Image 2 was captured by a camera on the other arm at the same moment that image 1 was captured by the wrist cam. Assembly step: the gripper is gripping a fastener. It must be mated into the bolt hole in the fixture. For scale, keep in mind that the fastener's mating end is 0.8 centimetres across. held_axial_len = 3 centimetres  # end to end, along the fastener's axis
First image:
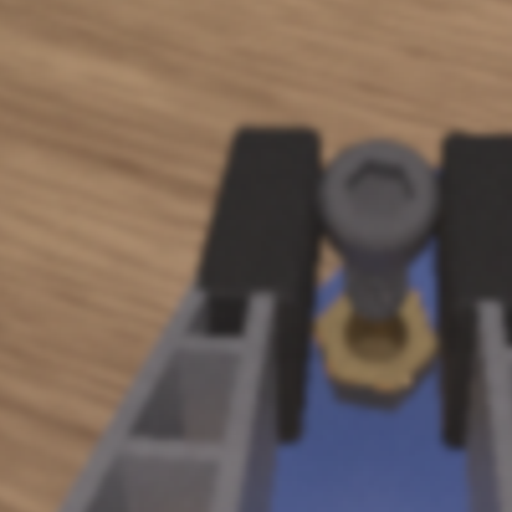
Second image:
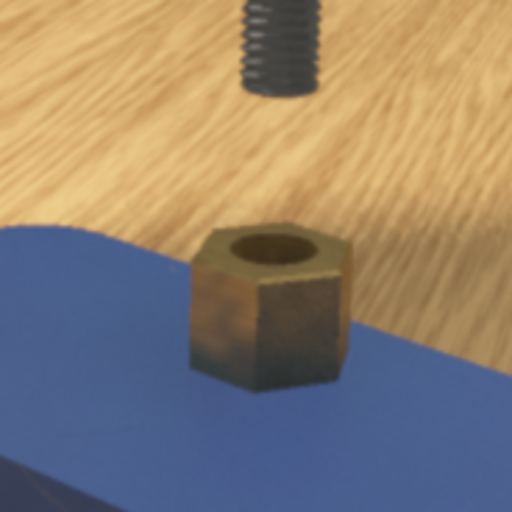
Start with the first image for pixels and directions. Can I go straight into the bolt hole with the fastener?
Yes. It's lined up and straight, so slide it straight in.
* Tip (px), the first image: x=376, y=291
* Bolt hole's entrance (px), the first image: x=376, y=333
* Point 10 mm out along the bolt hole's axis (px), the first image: x=376, y=309
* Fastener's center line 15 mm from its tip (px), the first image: x=377, y=244
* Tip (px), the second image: x=279, y=88
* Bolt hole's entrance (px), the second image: x=274, y=249
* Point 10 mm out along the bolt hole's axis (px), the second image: x=276, y=155
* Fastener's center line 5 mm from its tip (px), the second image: x=280, y=38
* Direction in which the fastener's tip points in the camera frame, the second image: [-0.08, 0.93, 0.35]
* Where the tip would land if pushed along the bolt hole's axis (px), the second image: x=274, y=248
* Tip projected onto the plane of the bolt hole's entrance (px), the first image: x=375, y=333
